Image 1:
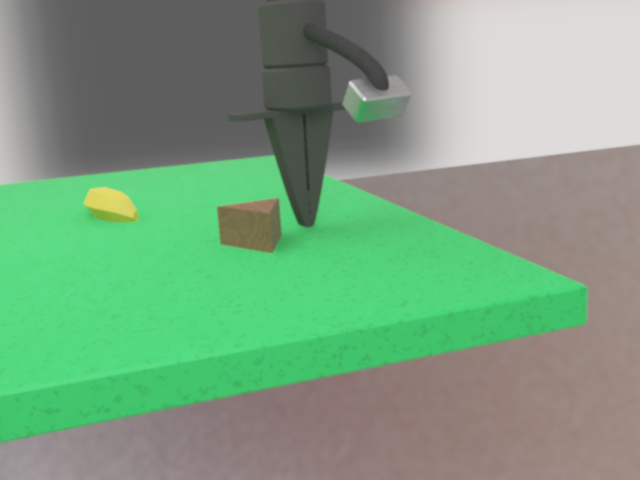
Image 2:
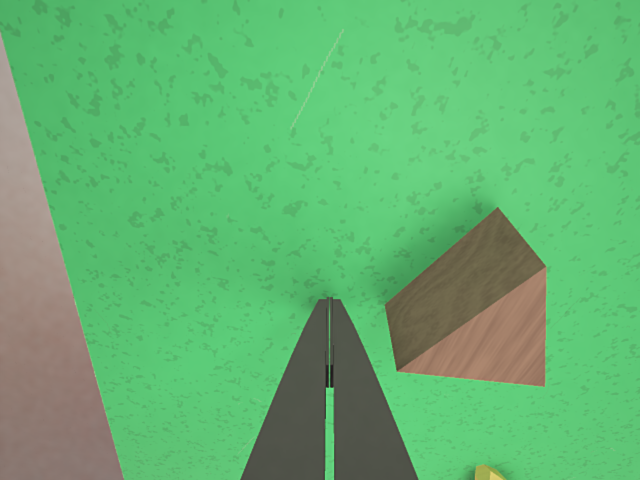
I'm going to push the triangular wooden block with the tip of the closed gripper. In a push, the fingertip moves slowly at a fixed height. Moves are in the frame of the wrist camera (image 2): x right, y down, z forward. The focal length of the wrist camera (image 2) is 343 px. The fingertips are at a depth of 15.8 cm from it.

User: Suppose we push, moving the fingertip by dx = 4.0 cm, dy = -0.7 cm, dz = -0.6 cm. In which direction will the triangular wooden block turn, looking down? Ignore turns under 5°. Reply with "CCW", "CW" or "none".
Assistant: CCW
